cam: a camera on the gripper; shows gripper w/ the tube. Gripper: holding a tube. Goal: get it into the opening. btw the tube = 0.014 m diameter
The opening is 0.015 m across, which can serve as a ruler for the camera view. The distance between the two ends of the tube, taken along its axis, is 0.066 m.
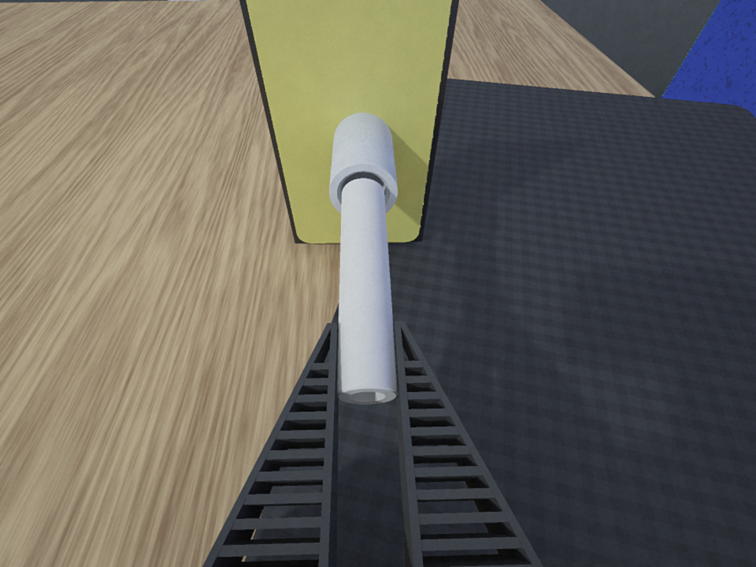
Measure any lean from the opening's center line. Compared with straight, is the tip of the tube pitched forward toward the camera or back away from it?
The tip is pitched forward toward the camera.
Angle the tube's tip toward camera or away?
away
